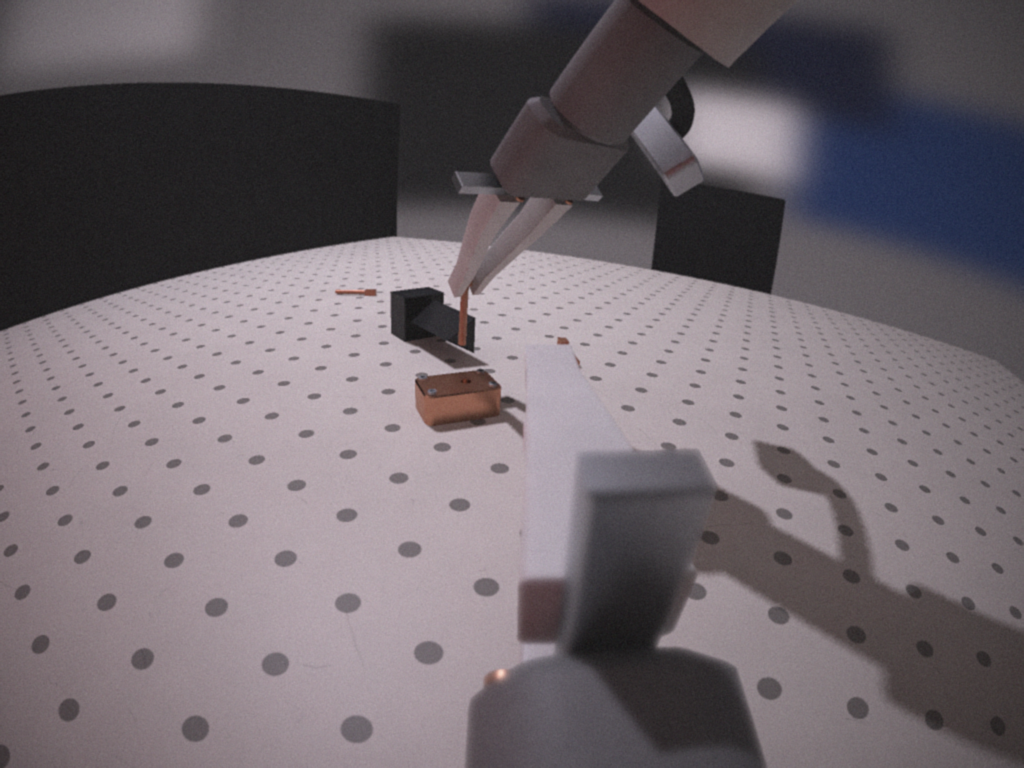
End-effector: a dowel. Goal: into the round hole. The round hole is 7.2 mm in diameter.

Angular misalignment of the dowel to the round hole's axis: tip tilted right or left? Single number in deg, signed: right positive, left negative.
-1
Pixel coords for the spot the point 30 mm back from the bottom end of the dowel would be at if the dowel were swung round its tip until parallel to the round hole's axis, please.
(462, 304)
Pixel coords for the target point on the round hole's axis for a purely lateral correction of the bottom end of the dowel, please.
(466, 364)
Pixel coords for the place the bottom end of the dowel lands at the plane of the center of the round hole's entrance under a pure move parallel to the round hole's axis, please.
(461, 359)
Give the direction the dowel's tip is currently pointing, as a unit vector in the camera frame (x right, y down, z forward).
[-0.08, 0.92, 0.38]
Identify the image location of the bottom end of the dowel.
(461, 344)
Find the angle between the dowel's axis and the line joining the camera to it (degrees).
72°
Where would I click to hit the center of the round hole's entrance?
(465, 381)
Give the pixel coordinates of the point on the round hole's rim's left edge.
(460, 381)
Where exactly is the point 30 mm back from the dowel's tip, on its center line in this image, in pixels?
(464, 303)
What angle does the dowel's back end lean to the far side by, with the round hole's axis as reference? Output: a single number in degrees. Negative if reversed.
+1
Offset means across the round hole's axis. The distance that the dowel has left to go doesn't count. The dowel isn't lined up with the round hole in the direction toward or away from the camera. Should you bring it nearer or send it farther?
Nearer
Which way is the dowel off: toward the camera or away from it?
Away from the camera, 39 mm.
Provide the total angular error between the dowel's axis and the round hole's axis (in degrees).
2°
